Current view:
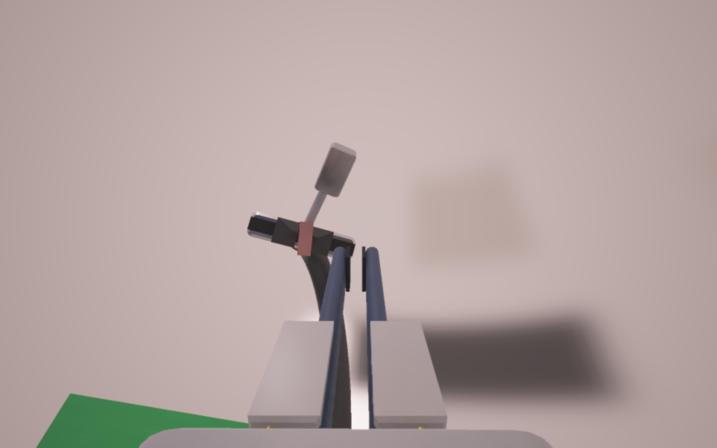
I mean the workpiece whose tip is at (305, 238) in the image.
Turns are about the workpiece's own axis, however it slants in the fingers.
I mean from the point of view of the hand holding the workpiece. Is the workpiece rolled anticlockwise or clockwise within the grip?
Clockwise
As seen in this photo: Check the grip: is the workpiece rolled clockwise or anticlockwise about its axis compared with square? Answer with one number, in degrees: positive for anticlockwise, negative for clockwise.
10
